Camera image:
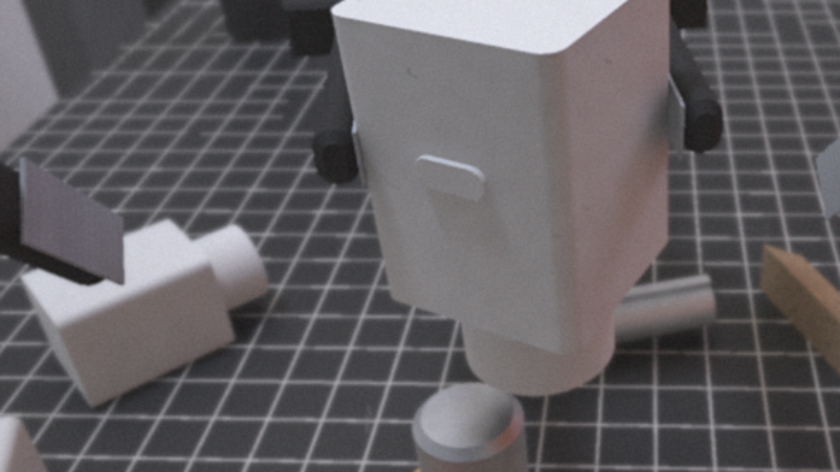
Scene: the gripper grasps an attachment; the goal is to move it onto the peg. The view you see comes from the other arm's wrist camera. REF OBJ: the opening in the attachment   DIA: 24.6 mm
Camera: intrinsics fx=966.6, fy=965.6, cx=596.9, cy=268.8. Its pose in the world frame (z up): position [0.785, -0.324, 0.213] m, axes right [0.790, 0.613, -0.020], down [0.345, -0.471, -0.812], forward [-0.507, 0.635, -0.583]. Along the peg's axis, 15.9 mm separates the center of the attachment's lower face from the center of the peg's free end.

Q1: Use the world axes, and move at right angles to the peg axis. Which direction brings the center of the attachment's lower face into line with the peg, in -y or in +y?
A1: -y

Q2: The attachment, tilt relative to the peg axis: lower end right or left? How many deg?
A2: 1 degree right

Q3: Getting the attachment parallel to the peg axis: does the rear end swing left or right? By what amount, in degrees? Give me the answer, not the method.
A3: 1 degree right

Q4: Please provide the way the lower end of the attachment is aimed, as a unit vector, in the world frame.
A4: [0.00, 0.02, -1.00]

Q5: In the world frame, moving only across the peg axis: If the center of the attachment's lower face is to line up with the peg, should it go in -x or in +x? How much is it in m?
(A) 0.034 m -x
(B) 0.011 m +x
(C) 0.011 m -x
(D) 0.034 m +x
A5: C

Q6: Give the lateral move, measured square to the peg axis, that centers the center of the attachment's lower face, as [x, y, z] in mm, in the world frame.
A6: [-10.7, -12.3, 0.0]
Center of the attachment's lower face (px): (540, 344)
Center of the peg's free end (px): (467, 413)
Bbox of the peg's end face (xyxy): [420, 382, 513, 447]
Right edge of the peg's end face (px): (513, 408)
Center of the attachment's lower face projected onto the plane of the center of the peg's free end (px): (544, 402)
